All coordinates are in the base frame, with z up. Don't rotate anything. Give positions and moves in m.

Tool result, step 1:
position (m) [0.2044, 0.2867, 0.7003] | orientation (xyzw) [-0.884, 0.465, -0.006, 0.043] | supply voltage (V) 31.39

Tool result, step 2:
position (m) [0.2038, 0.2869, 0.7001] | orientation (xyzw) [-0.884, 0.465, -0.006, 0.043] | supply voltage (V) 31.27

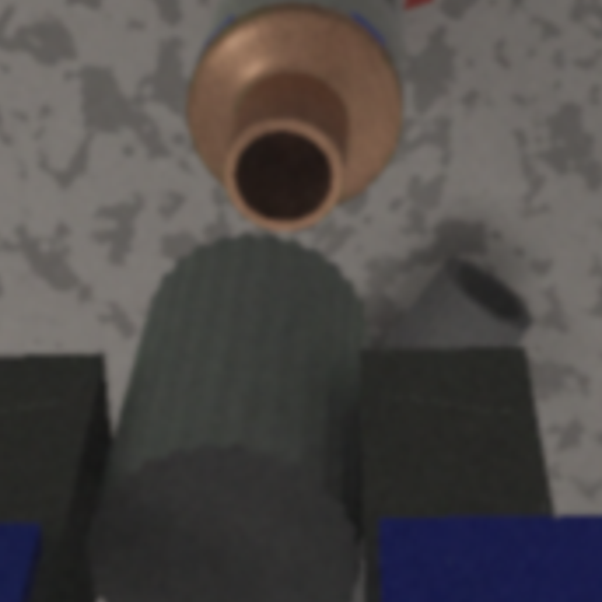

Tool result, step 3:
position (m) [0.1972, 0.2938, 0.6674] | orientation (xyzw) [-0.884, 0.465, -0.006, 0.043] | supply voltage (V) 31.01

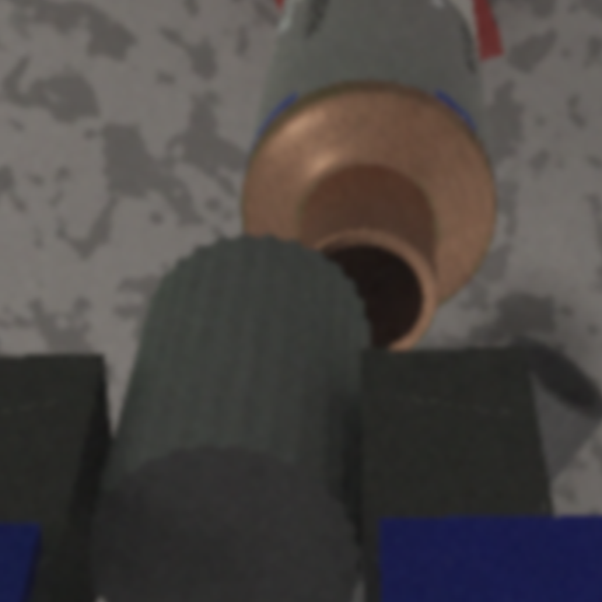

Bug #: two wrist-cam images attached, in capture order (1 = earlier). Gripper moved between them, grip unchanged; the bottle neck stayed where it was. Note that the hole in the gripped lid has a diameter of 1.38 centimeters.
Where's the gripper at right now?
[0.1972, 0.2938, 0.6674]

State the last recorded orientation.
[-0.884, 0.465, -0.006, 0.043]

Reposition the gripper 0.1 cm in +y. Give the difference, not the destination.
[0.0000, 0.0010, 0.0000]
